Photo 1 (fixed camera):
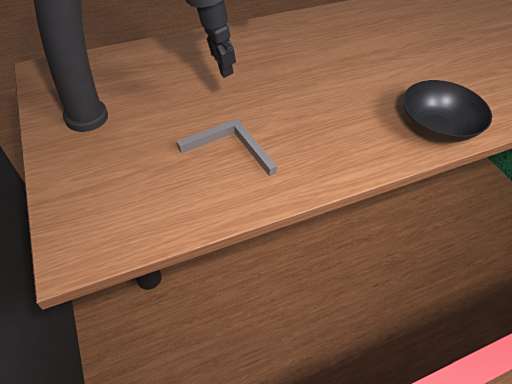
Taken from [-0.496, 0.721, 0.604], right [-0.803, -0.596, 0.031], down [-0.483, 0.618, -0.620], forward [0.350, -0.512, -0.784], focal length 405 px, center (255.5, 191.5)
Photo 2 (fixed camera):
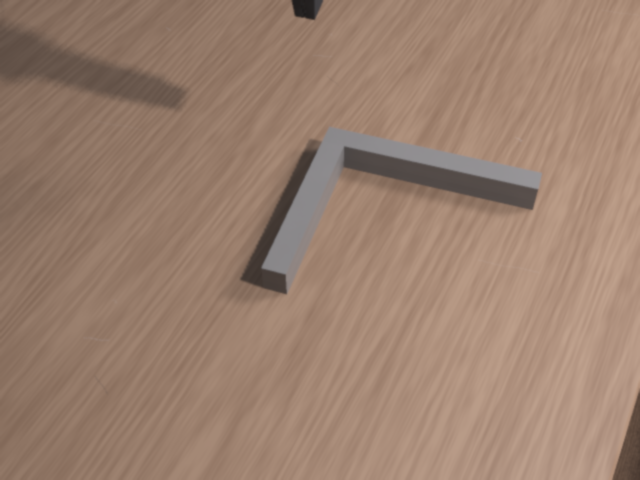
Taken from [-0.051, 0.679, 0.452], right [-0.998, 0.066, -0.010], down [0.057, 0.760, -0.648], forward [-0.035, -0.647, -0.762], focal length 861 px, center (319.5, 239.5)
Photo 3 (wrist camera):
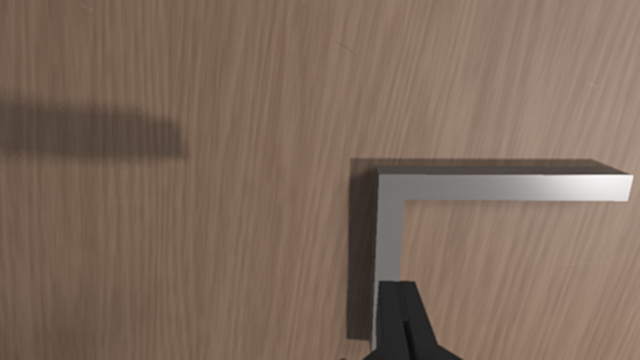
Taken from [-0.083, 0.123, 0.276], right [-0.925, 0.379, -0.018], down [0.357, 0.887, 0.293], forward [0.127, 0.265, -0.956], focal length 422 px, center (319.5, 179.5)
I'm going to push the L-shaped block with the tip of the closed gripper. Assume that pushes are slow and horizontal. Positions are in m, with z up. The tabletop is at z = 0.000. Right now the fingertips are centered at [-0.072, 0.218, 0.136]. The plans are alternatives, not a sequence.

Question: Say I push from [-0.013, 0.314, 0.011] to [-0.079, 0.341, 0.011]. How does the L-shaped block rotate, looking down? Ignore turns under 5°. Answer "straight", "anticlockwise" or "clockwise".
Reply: anticlockwise

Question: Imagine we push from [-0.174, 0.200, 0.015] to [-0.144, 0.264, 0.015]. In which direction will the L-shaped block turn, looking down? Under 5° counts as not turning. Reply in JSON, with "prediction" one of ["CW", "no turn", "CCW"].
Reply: {"prediction": "CW"}

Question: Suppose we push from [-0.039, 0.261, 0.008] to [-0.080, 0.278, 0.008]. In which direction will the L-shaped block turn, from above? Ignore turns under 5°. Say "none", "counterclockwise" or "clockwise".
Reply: counterclockwise

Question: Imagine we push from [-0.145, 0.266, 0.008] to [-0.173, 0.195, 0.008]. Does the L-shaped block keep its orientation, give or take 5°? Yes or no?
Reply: No

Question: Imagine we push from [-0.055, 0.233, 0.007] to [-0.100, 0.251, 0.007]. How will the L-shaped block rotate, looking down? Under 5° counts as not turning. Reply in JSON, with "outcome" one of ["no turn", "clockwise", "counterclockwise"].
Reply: {"outcome": "no turn"}

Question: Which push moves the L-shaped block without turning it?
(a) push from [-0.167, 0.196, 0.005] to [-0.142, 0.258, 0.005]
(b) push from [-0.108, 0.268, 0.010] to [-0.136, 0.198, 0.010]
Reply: (b)

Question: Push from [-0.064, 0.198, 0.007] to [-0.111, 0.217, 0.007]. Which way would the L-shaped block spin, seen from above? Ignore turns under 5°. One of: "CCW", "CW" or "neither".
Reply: CW

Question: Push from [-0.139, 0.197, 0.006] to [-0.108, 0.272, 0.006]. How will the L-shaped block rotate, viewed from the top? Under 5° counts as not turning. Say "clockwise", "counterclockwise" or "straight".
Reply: straight

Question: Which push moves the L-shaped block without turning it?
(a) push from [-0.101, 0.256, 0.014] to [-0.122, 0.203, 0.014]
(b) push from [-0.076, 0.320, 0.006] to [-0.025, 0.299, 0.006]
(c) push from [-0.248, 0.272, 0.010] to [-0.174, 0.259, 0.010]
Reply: (c)

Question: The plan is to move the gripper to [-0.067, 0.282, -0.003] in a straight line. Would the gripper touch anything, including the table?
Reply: Yes.
